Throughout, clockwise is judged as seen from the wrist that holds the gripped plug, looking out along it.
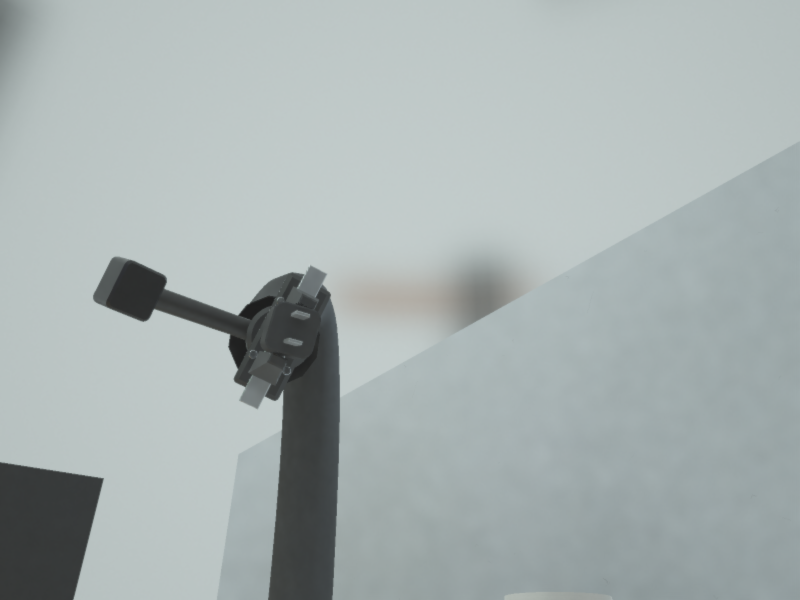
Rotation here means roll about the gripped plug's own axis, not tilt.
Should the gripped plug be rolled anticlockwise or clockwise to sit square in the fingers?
anticlockwise
